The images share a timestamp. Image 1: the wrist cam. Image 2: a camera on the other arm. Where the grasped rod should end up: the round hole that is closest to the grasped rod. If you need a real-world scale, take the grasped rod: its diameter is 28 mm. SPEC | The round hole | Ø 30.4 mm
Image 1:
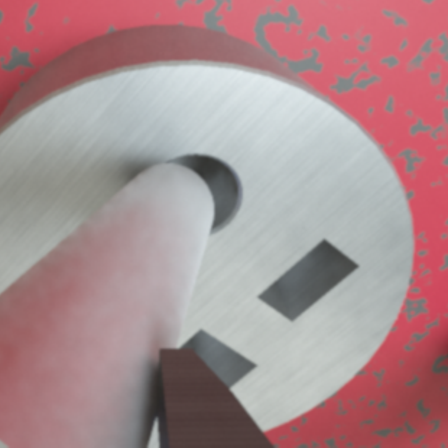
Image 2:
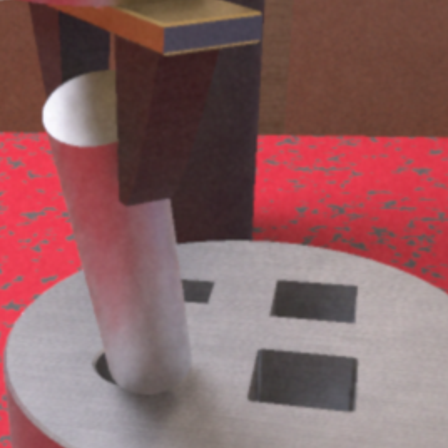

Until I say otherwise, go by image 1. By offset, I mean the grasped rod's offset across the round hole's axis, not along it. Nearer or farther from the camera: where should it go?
farther

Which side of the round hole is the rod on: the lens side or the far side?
the lens side

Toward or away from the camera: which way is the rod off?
Toward the camera

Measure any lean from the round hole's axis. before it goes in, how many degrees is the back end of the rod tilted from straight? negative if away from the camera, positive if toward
+20°

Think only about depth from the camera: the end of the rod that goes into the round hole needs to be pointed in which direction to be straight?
Toward the camera

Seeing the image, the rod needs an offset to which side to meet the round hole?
The right

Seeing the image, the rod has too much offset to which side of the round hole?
The left

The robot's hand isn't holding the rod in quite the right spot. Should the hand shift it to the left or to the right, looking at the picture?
It should shift it to the right.

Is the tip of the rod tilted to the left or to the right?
The tip is tilted to the right.

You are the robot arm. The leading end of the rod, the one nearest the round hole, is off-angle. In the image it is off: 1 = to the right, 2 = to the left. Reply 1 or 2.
1

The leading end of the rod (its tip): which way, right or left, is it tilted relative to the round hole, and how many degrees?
Right, 12°
